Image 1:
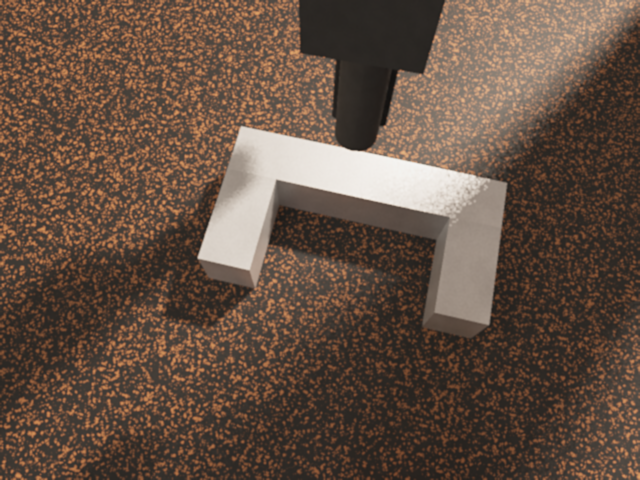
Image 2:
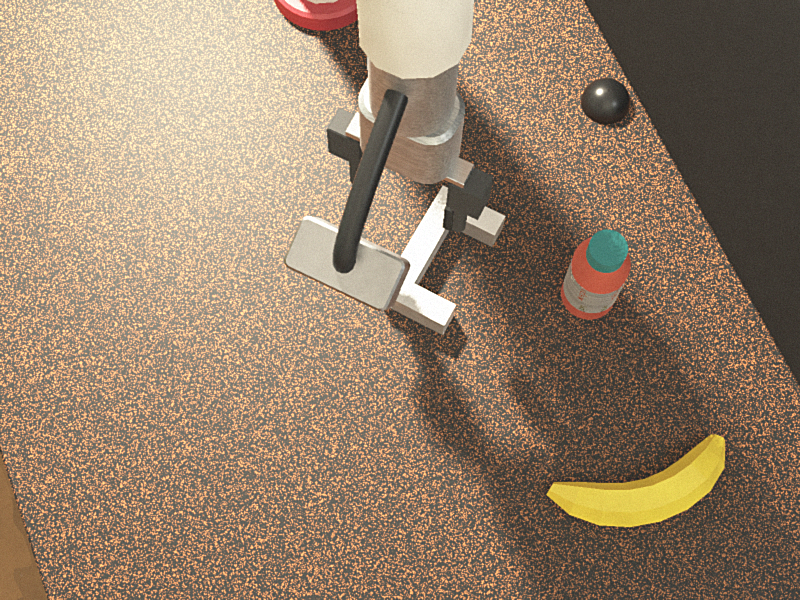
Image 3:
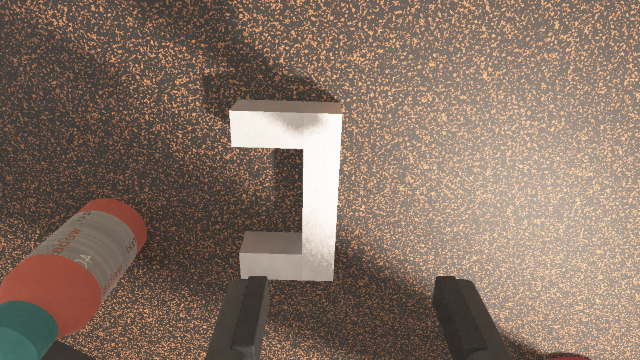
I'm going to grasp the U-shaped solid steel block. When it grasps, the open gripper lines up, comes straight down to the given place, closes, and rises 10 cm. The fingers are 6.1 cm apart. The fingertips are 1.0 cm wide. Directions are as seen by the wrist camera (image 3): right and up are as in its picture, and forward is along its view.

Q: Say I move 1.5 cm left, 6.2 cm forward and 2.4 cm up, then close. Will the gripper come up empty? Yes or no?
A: Yes
